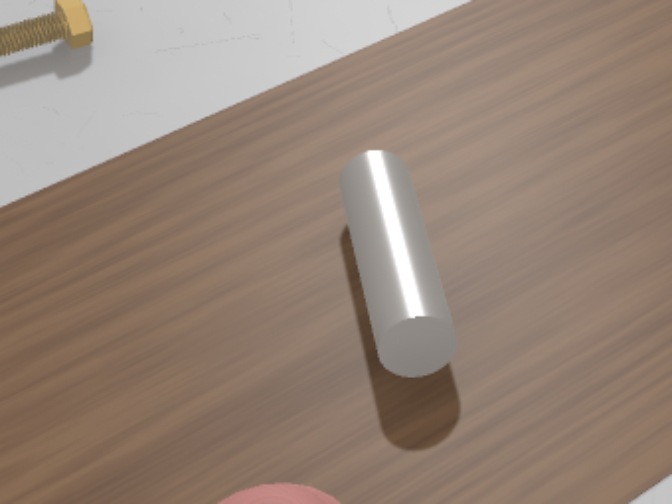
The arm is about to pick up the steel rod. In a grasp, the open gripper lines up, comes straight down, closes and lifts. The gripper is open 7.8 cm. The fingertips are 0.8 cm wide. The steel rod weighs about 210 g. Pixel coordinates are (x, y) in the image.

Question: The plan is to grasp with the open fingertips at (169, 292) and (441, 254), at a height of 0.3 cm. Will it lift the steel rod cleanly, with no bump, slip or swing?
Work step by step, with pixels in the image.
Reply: Way in: clear.
The fingers overlap it by 1.9 cm from their tips.
Width at the pads: 2.3 cm
Once gripped, the pads press on it about 10° from head-on.
Weight: about 210 g
Center of mass: (394, 258), 0.9 cm horizontally from the middle of where it's gripped
The pads can hold that.
Answer: Yes
